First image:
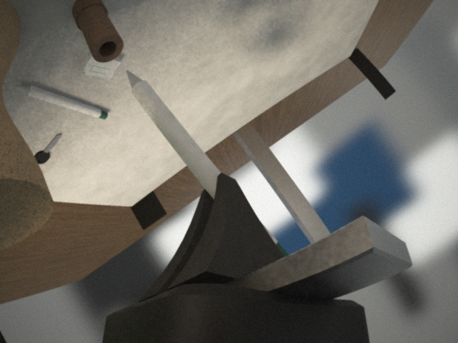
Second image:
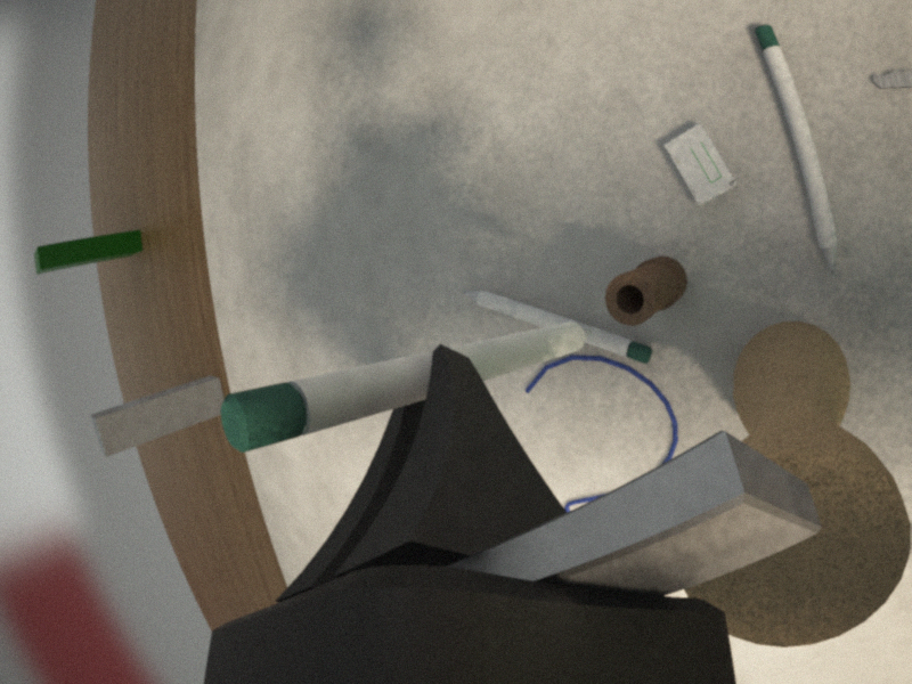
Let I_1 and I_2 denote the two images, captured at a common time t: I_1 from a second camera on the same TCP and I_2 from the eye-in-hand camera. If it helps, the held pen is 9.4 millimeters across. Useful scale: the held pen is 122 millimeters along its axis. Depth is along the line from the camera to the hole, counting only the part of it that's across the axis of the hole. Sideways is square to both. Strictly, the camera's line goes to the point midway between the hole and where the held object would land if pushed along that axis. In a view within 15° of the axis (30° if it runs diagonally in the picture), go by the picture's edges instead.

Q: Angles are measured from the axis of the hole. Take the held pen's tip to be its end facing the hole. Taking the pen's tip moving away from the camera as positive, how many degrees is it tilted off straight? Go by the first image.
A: -5°

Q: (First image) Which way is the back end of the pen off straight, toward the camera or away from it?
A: Away from the camera, by 5°.

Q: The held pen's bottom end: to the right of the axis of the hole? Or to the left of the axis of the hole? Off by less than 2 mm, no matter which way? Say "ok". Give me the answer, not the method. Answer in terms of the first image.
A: right

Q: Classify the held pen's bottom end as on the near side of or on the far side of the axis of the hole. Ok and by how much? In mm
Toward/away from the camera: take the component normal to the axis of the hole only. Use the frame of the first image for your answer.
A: 6.7 mm to the near side

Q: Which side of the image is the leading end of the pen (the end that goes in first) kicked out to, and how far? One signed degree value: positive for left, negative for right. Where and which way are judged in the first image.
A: 5°

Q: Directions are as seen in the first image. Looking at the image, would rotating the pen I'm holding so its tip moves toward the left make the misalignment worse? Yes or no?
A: Yes

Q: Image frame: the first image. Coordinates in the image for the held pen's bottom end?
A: [126, 70]

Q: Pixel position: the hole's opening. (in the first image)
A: [107, 49]

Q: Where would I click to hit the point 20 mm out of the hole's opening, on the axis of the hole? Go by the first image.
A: [117, 67]

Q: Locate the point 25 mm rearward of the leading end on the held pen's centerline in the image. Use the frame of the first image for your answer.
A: [151, 102]

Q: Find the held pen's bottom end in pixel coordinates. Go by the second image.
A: [590, 331]

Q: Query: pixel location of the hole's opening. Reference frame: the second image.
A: [629, 299]

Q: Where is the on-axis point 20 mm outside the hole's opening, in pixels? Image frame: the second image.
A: [614, 308]

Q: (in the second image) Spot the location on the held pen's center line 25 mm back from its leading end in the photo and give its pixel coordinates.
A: [554, 341]

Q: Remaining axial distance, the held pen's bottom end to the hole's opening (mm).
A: 32.8 mm

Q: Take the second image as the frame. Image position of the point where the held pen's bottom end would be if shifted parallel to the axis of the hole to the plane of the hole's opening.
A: [619, 314]

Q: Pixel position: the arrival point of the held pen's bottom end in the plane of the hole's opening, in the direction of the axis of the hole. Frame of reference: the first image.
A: [109, 39]

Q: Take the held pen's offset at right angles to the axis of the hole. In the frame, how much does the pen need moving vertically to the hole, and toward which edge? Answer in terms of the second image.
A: 2.9 mm, toward the top edge

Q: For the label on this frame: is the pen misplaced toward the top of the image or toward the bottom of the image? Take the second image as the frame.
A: Bottom
